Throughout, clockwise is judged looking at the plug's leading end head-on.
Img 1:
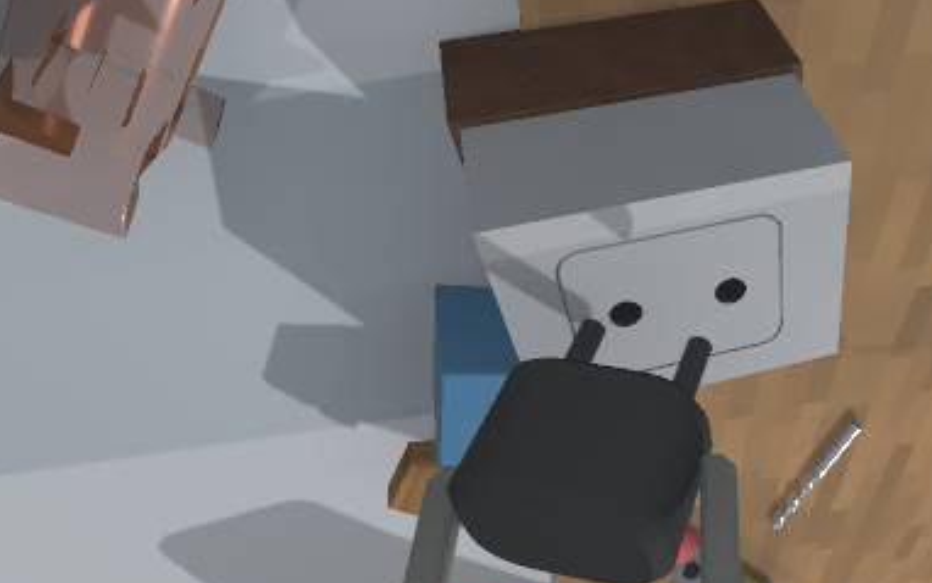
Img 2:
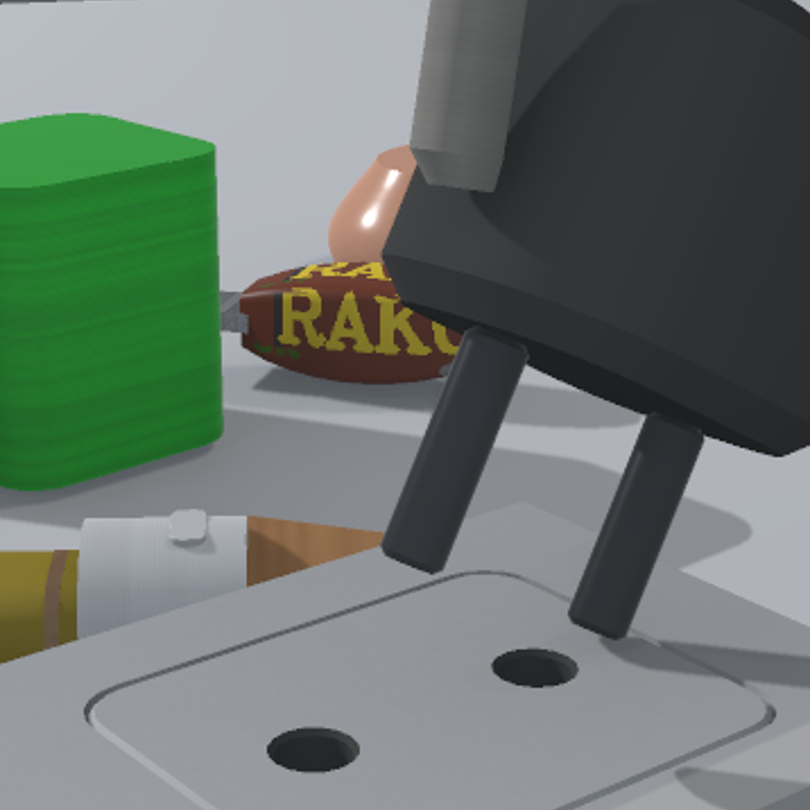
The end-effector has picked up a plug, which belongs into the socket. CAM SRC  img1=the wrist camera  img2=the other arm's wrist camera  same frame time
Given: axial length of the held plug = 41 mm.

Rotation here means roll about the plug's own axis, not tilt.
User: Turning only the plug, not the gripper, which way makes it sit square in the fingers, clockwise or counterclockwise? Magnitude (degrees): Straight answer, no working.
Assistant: Clockwise, 2°
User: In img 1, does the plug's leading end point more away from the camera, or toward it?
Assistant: Away
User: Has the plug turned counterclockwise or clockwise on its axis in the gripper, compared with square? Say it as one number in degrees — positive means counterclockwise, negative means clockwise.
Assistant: +2
